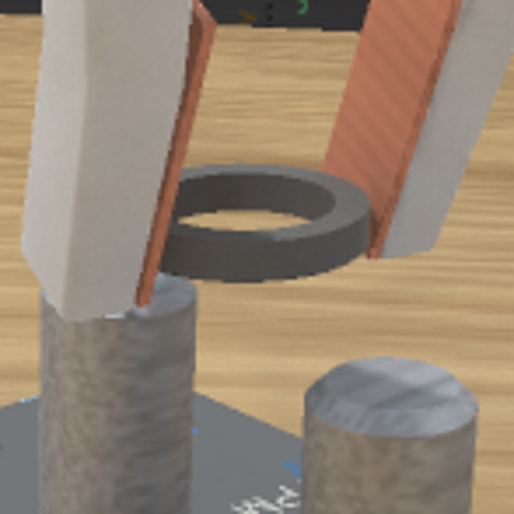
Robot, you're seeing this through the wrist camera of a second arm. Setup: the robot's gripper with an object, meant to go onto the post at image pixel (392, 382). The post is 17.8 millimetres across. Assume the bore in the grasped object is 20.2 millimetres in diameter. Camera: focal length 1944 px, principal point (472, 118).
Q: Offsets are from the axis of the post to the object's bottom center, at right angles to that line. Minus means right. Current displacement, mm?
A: 16.4 mm
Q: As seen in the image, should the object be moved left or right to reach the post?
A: Right
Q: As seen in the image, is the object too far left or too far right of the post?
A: Too far left
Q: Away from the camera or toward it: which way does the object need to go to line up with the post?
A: toward
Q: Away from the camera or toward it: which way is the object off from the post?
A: away
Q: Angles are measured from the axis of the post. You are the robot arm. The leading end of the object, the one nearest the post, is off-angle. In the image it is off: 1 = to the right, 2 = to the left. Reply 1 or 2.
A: 1
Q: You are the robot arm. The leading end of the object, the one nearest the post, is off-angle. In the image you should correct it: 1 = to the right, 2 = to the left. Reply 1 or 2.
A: 2
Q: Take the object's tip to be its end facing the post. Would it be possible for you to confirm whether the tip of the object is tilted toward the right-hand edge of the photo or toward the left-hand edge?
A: It is tilted toward the right-hand edge.
